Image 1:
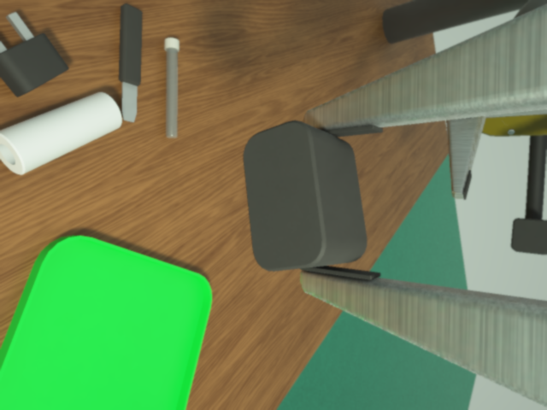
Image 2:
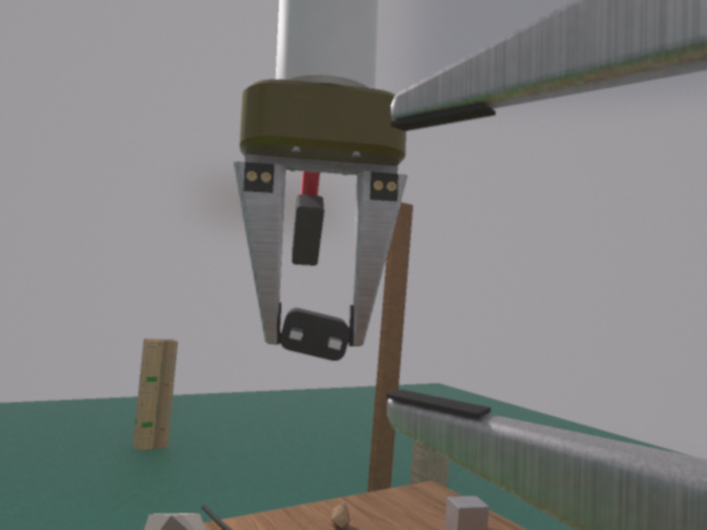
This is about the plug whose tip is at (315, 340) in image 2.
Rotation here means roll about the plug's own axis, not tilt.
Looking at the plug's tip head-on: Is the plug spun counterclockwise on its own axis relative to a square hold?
no
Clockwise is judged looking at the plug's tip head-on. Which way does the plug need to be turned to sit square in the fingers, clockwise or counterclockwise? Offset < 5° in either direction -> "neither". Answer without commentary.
counterclockwise
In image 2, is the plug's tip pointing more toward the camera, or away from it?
toward
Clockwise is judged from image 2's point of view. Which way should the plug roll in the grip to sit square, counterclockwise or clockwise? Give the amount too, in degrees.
counterclockwise, 12°
